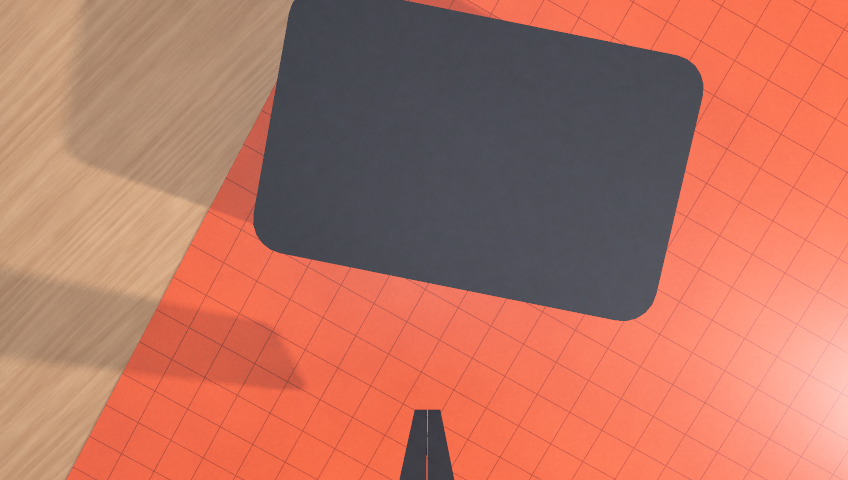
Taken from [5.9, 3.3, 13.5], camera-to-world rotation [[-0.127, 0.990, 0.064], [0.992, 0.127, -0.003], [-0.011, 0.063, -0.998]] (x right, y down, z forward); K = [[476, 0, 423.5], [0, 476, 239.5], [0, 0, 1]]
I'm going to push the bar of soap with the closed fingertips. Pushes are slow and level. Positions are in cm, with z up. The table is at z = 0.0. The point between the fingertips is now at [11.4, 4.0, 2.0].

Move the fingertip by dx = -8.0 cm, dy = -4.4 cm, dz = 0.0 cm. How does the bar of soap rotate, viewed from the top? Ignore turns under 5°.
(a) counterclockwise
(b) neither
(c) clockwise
c

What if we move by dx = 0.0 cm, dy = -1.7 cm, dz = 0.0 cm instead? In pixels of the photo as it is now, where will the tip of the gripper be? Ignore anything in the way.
[358, 424]

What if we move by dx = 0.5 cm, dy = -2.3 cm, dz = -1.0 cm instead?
[340, 423]
